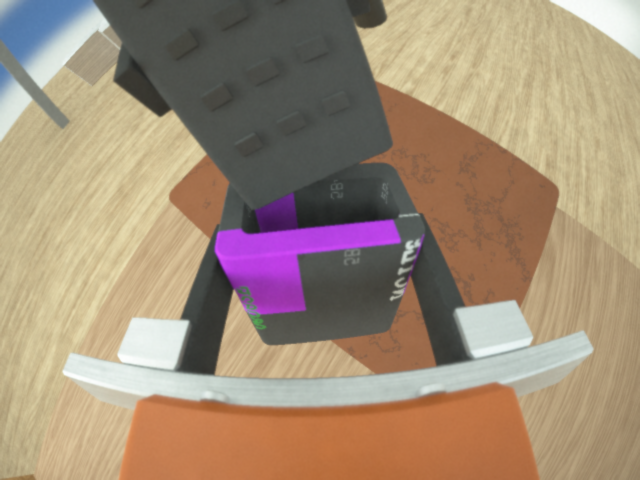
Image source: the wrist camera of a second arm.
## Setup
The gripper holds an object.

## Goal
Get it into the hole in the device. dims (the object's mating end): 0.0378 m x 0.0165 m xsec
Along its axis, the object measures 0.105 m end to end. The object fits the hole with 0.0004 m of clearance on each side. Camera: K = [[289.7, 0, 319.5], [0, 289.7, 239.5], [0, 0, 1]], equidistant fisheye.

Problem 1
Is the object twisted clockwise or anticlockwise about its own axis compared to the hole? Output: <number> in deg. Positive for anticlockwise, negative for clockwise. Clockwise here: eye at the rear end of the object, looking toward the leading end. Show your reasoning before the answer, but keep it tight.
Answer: Across its leading end, its midline runs from [254, 192] to [380, 135]
Matched to the hole, that would run from [254, 188] to [382, 138]
So it's rolled about 6° anticlockwise
=> 6

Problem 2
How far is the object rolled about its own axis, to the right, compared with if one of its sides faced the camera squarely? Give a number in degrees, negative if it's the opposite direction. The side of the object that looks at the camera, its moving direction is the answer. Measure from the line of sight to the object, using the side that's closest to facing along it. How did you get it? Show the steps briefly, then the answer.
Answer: Across its leading end, its midline runs from [254, 192] to [380, 135]
Square to the camera, that would run from [254, 195] to [378, 132]
So it's rolled about 4° to the left
=> -4

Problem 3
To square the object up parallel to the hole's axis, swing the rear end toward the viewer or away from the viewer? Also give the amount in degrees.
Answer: Away, 4°

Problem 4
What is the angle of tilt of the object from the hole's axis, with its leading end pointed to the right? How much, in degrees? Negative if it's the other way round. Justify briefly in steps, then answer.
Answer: Leading end at [316, 163]
30 mm back along its center line: [259, 57]
If it were straight, that would be at [308, 43]
The difference has a component of 50.0 px to the left
At about 5.01 px/mm, that's 50.0 / 5.01 = 10.0 mm
Its rear end leans asin(10.0 / 30) = 19° that way, so its leading end points to the right
=> 19

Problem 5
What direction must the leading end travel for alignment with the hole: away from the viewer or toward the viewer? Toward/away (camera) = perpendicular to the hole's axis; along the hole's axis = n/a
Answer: Toward

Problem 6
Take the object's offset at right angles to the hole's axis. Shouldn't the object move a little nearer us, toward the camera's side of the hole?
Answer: Yes

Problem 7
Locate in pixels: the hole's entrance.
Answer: [318, 202]

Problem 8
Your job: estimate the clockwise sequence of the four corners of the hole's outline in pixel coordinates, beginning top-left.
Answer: [246, 189], [384, 176], [403, 219], [240, 235]

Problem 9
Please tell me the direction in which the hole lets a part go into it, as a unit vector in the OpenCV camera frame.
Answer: [0.04, 0.67, 0.74]

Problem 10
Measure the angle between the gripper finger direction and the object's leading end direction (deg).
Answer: 65°

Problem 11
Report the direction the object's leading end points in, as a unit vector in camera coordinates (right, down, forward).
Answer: [0.37, 0.56, 0.74]

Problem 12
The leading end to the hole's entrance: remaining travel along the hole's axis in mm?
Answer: 7.3 mm

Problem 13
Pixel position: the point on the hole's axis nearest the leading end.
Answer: [317, 178]

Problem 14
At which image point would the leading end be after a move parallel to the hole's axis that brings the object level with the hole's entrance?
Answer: [317, 185]
